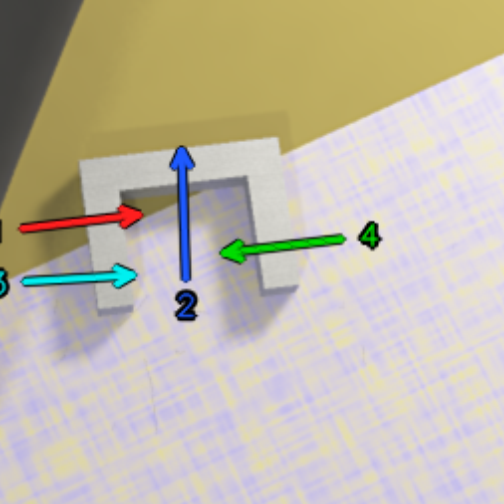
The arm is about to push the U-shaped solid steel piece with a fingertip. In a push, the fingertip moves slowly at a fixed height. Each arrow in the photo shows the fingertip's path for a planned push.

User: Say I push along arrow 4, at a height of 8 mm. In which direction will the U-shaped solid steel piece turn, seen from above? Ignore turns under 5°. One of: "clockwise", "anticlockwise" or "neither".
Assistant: clockwise
